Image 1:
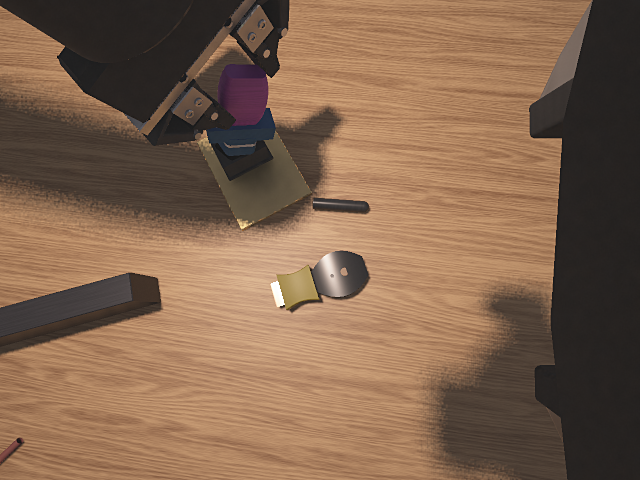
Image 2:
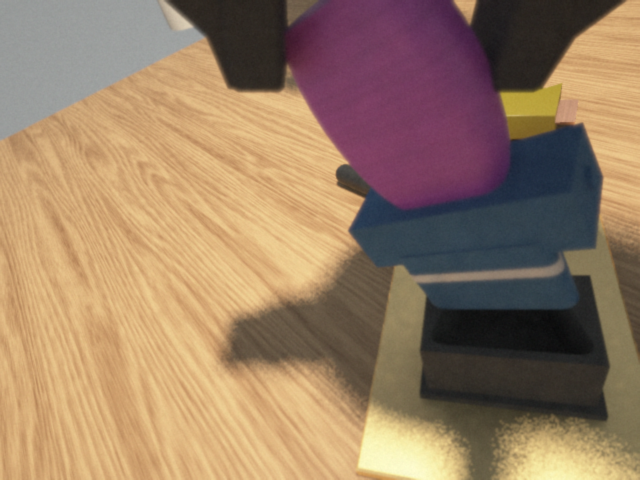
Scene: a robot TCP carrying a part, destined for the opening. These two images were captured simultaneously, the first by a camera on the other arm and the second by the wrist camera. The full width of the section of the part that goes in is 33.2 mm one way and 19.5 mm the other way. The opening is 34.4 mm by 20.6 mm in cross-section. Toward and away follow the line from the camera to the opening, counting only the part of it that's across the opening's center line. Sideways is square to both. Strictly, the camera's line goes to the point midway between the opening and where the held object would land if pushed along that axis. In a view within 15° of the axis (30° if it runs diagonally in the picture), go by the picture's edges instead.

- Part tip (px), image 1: [238, 145]
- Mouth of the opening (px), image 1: [238, 145]
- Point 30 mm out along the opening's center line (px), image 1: [226, 124]
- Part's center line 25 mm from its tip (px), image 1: [240, 124]
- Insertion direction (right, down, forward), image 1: [0.03, 0.24, 0.97]
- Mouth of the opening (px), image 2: [505, 312]
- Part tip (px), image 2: [505, 277]
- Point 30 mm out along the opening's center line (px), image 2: [508, 220]
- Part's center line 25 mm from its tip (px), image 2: [460, 202]
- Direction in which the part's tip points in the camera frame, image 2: [0.58, 0.67, 0.46]
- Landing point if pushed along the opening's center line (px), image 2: [505, 296]
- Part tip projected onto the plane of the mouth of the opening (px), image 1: [240, 149]
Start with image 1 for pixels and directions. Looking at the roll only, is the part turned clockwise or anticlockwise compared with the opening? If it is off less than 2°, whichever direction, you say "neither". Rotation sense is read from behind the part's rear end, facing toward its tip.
Clockwise
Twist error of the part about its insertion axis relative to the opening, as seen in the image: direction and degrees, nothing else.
clockwise 13°
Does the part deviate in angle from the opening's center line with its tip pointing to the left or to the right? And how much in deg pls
21° left
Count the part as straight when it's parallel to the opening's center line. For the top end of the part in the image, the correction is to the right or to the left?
left
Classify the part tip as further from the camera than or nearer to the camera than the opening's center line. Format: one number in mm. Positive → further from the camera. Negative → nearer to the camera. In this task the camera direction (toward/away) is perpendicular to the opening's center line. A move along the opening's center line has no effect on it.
-5
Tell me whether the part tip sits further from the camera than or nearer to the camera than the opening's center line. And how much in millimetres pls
5 mm nearer
